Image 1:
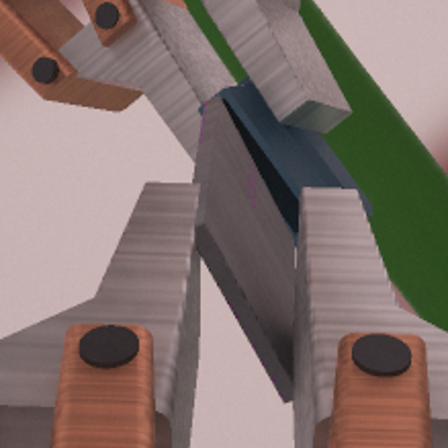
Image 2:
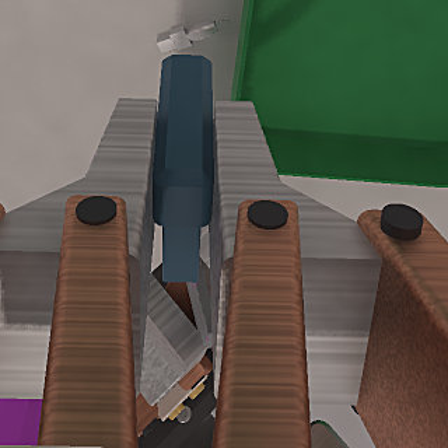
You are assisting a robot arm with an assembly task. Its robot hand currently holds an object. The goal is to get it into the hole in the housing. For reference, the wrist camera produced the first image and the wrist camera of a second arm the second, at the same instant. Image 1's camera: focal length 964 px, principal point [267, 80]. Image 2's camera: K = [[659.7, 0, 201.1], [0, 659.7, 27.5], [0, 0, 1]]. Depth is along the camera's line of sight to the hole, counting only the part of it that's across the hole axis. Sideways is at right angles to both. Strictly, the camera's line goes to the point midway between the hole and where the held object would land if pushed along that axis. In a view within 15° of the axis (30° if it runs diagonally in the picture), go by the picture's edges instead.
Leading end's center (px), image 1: [251, 172]
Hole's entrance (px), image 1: [264, 172]
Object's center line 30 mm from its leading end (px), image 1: [246, 306]
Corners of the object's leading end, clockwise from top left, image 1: [204, 100], [219, 94], [294, 240], [280, 245]
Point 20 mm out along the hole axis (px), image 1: [221, 193]
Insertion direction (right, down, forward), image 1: [0.28, -0.05, 0.96]
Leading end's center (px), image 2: [197, 267]
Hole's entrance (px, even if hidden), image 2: [182, 214]
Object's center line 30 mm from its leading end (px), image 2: [193, 292]
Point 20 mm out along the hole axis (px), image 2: [180, 282]
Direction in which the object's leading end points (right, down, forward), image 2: [0.03, -0.51, -0.86]
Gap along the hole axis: 15 mm
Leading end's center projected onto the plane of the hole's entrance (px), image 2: [199, 216]
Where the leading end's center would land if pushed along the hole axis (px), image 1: [280, 158]
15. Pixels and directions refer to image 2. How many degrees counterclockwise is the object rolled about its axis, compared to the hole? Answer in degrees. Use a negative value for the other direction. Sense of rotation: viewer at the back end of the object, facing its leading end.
-16
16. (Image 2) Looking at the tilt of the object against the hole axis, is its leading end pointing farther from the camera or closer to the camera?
Closer
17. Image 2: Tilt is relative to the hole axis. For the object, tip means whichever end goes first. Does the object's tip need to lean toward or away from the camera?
It needs to lean away from the camera.
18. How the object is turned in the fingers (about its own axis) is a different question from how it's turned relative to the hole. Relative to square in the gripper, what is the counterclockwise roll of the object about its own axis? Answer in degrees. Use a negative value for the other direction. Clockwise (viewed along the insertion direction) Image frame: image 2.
+27
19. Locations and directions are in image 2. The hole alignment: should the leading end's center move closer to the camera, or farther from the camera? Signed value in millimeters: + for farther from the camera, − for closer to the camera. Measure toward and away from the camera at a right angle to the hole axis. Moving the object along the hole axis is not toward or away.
0
